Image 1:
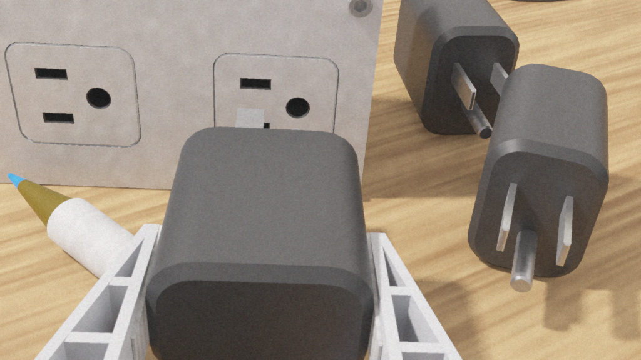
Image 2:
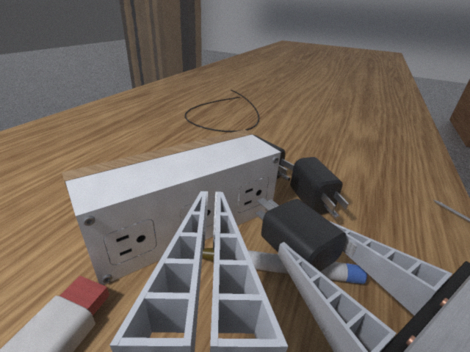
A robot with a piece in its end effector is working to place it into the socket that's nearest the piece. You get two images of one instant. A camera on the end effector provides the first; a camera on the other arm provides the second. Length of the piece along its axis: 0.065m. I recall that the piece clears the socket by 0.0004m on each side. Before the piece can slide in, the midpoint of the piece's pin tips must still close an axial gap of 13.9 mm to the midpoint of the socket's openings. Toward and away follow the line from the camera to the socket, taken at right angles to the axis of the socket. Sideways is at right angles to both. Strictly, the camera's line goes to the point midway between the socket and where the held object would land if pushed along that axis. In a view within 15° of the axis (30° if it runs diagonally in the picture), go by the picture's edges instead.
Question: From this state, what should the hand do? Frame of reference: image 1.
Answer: It's lined up and straight, so push it straight in.
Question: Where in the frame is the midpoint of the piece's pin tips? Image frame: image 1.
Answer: [272, 134]
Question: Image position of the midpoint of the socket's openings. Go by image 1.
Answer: [275, 106]
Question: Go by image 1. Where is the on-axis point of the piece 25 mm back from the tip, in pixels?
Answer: [268, 195]
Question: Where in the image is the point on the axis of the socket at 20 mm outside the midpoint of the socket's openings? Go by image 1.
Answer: [272, 148]
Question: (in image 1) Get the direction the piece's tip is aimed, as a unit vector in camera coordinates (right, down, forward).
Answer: [-0.02, -0.57, 0.82]
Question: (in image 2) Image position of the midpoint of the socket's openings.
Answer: [253, 194]
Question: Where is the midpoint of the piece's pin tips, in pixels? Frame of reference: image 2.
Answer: [263, 203]
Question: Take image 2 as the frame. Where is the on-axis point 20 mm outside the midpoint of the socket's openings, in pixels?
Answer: [268, 207]
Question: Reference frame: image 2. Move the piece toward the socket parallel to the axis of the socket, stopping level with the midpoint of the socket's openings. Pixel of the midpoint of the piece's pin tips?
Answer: [253, 194]
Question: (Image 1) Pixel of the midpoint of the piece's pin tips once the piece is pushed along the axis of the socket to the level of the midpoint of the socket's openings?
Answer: [274, 106]
